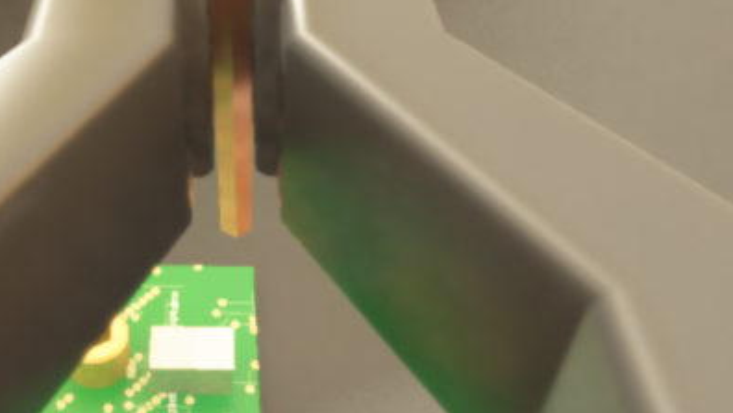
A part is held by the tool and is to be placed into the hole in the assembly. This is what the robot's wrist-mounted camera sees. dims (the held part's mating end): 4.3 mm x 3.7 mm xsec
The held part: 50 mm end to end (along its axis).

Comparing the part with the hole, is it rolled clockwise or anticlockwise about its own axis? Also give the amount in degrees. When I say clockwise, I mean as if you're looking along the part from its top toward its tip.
0°

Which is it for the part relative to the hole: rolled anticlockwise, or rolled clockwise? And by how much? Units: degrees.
0°

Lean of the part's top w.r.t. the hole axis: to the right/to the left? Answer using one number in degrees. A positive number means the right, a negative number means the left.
-3

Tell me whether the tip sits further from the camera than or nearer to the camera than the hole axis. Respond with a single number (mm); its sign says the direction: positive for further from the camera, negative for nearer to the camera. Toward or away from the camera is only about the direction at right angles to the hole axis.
1

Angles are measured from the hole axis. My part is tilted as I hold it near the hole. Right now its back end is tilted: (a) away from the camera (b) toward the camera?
b
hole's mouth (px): (95, 331)
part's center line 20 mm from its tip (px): (233, 113)
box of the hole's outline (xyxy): [77, 315, 112, 347]

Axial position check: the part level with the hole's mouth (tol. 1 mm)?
no
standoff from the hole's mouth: 19 mm
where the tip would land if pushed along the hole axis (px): (232, 319)
